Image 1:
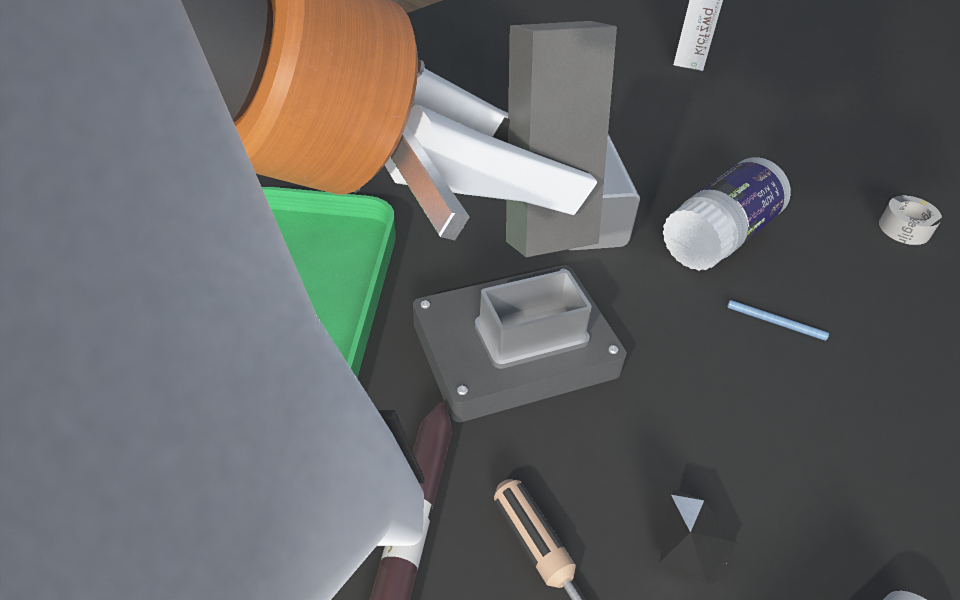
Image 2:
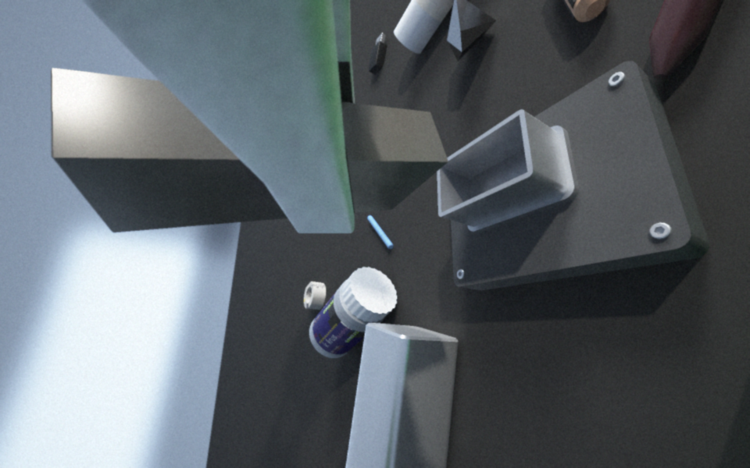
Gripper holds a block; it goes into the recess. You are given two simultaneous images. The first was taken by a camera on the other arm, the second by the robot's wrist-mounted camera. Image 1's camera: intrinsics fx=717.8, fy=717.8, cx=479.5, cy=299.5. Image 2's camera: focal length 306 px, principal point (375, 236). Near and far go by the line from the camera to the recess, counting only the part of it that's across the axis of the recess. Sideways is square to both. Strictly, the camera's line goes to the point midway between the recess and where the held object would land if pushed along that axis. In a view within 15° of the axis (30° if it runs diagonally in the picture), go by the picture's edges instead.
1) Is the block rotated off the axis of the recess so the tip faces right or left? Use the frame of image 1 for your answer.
Right
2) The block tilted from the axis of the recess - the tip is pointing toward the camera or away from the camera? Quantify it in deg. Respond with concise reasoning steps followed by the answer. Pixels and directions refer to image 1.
If it were straight, the block would be seen about 50° from end-on
It's seen about 67° from end-on
Its tail end leans 67 - 50 = 17° away from the camera, so its tip points toward the camera
Answer: 17° toward
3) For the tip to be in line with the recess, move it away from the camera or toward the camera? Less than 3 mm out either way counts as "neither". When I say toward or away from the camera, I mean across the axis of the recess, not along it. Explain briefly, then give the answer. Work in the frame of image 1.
Image 1: tip at (552, 242), recess at (536, 298)
Image 2: tip at (409, 166), recess at (476, 168)
Let g be the gap along the axis, d the offset away from image 1's camera, and s the offset to the right in image 1
s ≈ 3.5 mm
In image 1 it looks 24.1 mm out along the axis: 0.71 g + 0.71 d - 0.01 s = 24.1
In image 2 it looks 8.3 mm across the axis (down is positive): 0.97 d + 0.25 s = 8.3
Solving: g = 26.3 mm, d = 7.7 mm
Answer: Toward
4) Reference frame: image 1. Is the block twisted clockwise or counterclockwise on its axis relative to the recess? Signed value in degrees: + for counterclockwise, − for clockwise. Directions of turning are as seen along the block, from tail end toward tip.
4
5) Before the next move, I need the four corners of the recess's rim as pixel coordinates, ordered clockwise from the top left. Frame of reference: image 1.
(485, 291), (565, 272), (587, 306), (503, 327)
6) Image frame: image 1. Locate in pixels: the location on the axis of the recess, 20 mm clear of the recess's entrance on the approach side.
(540, 265)
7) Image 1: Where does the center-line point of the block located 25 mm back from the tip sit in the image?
(555, 185)
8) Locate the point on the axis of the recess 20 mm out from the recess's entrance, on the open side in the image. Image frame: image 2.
(436, 151)
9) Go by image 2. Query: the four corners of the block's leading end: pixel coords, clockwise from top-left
(431, 112), (449, 161), (393, 209), (380, 169)
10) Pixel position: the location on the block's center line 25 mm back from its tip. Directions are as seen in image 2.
(345, 166)
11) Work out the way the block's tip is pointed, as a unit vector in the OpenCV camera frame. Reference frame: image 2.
[0.86, -0.11, 0.50]
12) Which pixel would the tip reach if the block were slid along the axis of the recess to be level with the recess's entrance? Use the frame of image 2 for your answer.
(463, 187)
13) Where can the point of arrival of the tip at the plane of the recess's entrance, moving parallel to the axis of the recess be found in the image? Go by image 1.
(545, 287)
